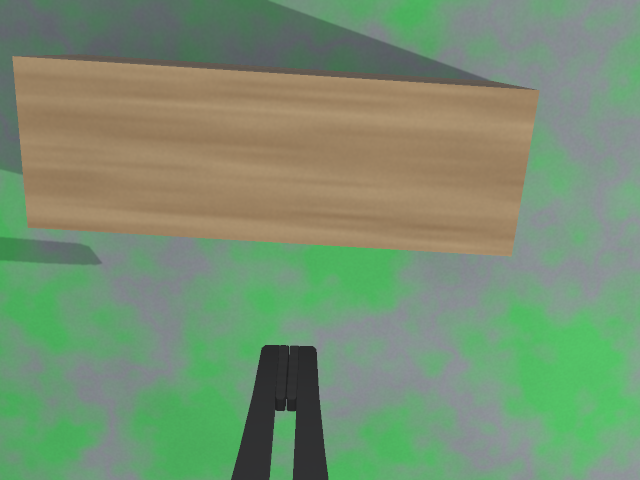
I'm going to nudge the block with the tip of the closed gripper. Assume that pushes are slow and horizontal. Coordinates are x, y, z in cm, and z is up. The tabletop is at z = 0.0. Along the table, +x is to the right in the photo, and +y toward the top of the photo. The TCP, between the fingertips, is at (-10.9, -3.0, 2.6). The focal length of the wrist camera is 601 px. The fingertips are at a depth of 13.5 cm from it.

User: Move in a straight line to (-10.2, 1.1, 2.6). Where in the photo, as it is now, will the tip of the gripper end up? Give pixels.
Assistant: (320, 173)

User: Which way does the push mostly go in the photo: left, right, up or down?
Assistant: up

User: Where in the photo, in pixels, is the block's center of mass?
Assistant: (279, 148)

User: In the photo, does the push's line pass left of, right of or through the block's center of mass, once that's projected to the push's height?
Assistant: Right of it

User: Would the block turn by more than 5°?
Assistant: Yes.

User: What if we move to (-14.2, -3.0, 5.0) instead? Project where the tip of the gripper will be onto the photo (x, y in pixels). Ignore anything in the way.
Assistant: (110, 412)
